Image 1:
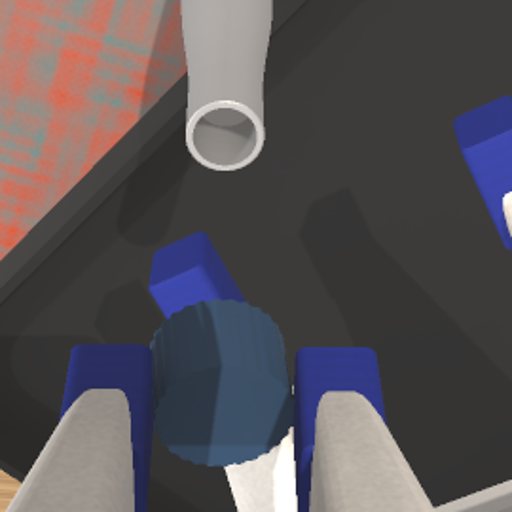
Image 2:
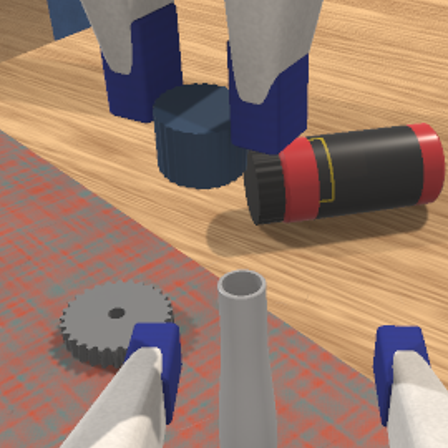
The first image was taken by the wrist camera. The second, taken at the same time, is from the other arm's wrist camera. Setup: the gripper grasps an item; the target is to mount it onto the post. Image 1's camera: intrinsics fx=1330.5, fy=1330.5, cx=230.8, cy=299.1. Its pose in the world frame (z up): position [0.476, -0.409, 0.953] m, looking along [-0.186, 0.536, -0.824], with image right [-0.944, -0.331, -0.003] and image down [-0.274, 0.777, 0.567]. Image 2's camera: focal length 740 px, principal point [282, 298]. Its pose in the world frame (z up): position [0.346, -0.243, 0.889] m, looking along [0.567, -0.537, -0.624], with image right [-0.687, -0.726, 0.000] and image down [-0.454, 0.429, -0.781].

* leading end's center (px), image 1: [216, 350]
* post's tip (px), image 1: [224, 137]
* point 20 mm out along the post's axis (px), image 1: [223, 210]
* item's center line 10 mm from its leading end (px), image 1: [223, 408]
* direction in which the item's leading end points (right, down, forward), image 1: [-0.09, -0.64, 0.76]
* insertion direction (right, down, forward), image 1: [0.00, -0.57, 0.82]
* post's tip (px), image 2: [241, 283]
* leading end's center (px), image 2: [202, 162]
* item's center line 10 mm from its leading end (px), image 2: [200, 115]
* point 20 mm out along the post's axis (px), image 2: [238, 207]
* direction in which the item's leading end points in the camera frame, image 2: [-0.04, 0.70, 0.72]
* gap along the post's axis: 35 mm
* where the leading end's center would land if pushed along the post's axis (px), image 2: [213, 309]
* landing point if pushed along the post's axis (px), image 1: [219, 204]
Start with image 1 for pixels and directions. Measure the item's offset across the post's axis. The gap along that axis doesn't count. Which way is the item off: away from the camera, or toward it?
away
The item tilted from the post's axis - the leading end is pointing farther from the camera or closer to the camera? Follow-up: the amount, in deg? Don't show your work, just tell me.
closer, 5°
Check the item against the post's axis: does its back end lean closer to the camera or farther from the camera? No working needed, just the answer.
farther
